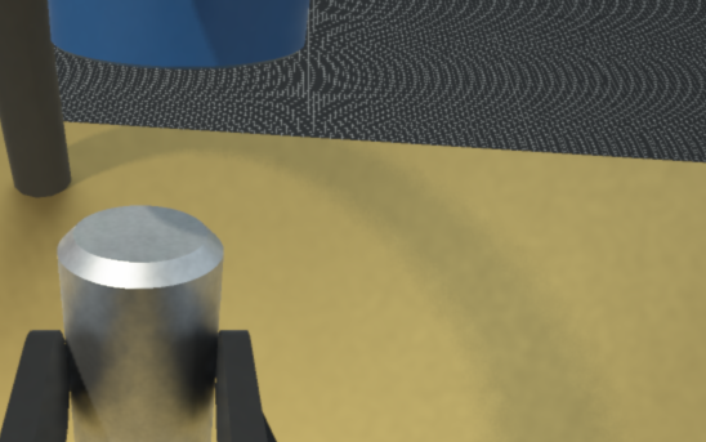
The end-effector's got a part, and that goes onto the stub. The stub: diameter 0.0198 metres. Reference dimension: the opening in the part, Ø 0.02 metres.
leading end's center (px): (177, 40)
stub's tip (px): (140, 231)
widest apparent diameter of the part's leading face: 252 px
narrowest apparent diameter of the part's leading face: 52 px
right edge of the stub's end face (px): (207, 232)
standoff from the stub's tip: 20.2 mm
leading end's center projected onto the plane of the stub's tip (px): (174, 225)
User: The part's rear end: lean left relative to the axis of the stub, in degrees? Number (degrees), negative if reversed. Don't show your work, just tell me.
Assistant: 0
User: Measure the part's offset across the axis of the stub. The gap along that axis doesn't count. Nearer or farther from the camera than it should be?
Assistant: farther
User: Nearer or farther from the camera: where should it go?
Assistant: nearer
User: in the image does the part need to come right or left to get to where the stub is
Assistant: left
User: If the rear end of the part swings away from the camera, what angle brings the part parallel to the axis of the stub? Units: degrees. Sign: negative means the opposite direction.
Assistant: 0
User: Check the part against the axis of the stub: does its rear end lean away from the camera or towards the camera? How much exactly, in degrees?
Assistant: 0 deg
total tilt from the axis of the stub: 0 deg
